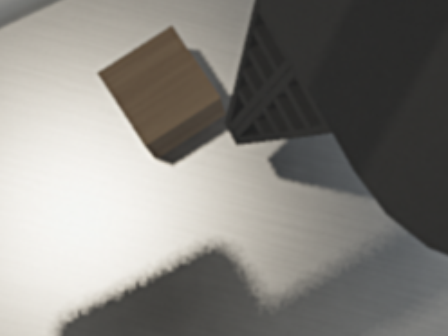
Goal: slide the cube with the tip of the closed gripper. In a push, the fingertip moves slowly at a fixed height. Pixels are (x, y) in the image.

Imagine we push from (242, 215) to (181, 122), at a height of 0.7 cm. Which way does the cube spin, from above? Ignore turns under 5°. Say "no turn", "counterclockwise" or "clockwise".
no turn
